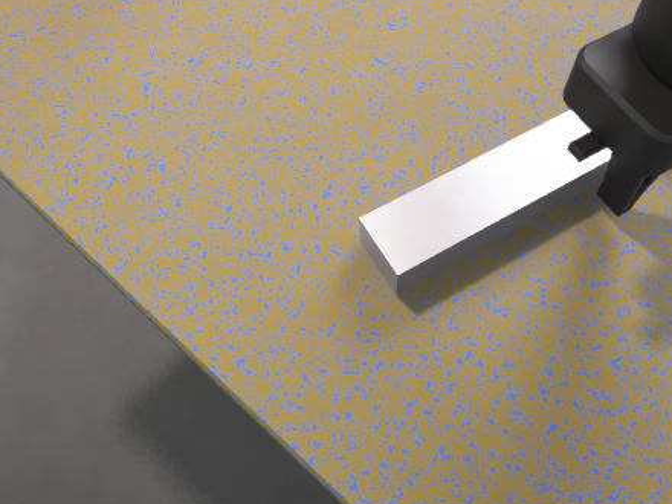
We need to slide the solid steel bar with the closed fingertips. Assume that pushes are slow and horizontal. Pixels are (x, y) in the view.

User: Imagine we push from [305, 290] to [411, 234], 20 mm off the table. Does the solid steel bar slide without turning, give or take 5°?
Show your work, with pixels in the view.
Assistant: In the view, it goes mostly right.
The center of mass is at [503, 190]. Projected to the push's height, it's at [505, 184].
The push's line passes through the center of mass.
Pushing right, through the center of mass, slides it with almost no turn.
Answer: Yes
